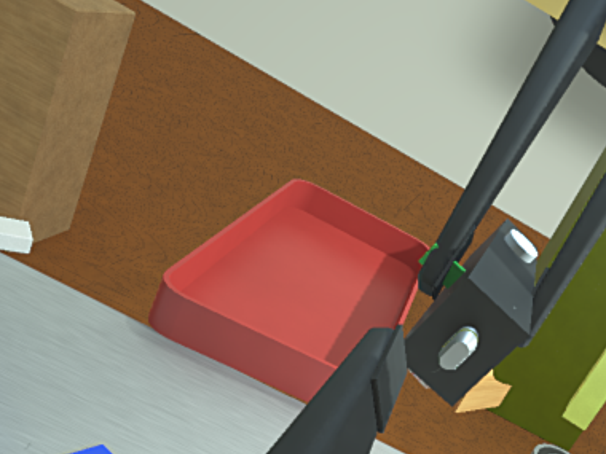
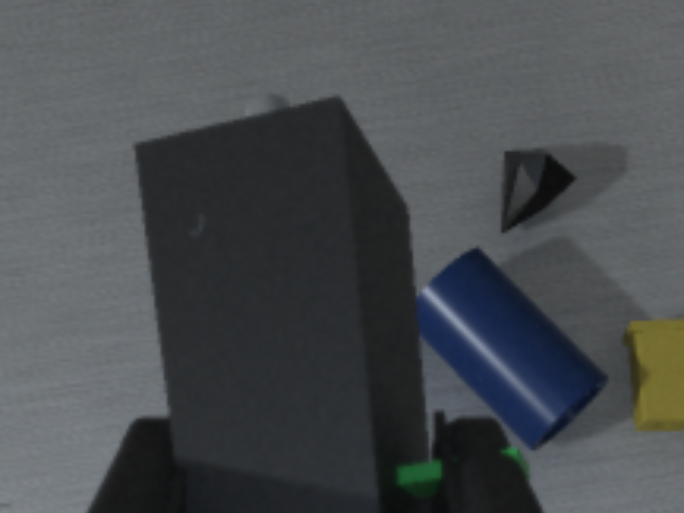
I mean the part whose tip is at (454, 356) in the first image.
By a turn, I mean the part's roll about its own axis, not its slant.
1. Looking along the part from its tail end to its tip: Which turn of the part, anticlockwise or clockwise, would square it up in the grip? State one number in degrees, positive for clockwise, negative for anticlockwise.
16

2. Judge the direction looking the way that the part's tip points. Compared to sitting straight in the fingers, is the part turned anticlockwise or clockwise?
anticlockwise

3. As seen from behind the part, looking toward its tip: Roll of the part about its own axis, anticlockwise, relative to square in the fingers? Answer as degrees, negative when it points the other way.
16
